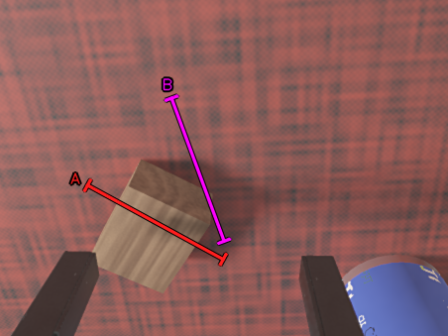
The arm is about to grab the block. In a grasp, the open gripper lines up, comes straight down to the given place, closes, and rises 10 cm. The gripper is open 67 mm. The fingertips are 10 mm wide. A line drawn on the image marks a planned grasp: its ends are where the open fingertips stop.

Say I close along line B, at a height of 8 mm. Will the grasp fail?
Yes.
